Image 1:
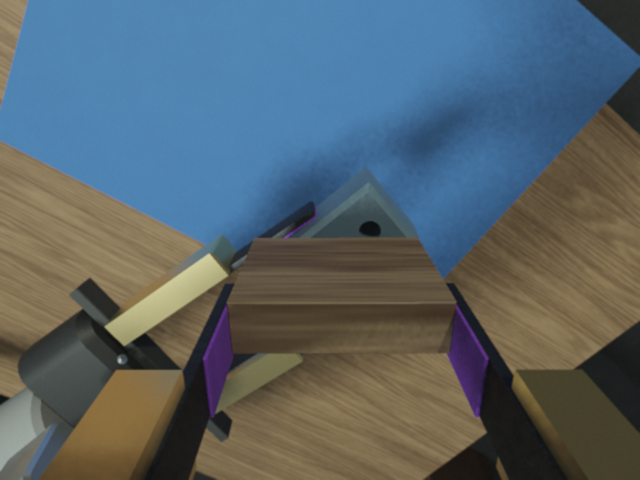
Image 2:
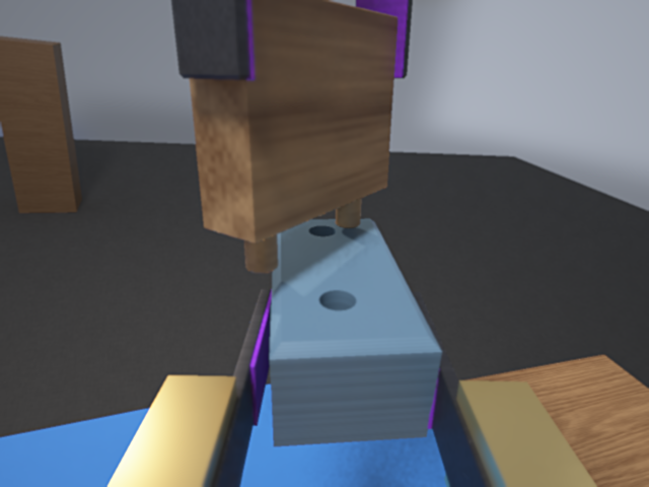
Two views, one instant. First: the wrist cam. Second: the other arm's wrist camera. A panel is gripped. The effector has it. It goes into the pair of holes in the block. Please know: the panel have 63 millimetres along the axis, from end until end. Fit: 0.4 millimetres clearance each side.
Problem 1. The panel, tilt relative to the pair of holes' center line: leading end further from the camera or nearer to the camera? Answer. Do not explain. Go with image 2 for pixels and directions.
nearer
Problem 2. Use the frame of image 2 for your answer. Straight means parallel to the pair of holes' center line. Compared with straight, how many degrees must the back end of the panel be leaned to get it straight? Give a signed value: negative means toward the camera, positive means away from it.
-3.6°
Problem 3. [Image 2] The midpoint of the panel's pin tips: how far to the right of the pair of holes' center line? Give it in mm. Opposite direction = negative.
-5.5
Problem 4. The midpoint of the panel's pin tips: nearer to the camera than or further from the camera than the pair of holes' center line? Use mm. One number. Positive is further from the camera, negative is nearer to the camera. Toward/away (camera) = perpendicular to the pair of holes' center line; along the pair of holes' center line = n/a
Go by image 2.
5.6
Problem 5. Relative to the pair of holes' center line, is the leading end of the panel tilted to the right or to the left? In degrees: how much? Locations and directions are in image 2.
right, 0.8°
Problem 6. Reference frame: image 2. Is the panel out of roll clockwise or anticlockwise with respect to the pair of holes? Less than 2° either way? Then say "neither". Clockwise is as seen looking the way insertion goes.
clockwise
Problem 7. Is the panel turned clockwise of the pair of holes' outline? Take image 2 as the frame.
Yes.
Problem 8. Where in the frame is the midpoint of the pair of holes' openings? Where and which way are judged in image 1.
(331, 259)
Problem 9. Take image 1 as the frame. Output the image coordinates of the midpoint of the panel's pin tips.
(334, 246)
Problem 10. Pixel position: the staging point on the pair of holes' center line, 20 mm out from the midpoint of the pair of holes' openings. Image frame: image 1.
(330, 282)
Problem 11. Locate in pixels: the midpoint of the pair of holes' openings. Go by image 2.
(328, 260)
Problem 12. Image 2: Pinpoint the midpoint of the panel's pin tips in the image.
(310, 243)
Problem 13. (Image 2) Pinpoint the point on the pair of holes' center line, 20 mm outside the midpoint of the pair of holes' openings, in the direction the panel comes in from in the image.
(330, 194)
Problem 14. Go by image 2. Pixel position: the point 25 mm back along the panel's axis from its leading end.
(310, 159)
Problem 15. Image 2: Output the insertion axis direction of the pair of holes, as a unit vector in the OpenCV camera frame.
[-0.02, 0.90, 0.43]
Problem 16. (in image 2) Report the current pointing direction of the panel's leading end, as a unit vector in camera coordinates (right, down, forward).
[-0.01, 0.93, 0.37]
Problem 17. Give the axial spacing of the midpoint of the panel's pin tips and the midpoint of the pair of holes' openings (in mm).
2.6 mm
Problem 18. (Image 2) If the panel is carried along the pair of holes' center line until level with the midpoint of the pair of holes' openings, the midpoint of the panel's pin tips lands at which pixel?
(310, 251)
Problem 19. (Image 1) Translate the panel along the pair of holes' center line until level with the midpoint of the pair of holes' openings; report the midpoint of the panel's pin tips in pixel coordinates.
(335, 243)
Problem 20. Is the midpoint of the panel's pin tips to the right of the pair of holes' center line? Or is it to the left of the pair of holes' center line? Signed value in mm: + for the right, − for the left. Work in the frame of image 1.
1.1
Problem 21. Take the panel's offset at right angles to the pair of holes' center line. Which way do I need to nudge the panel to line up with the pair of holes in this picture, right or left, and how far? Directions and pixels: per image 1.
Left, 1.1 mm
